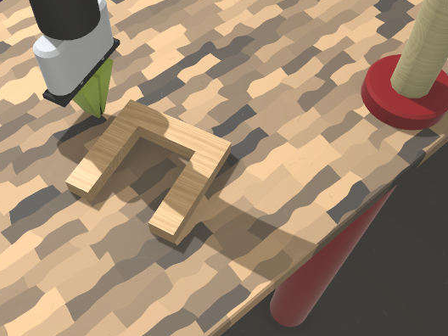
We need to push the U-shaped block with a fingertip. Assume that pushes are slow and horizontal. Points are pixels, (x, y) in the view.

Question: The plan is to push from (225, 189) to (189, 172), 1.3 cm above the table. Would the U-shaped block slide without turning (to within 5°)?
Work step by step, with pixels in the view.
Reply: In the view, it goes mostly left.
The center of mass is at (156, 159).
The push's line passes through the center of mass.
Pushing left, through the center of mass, slides it with almost no turn.
Answer: Yes.
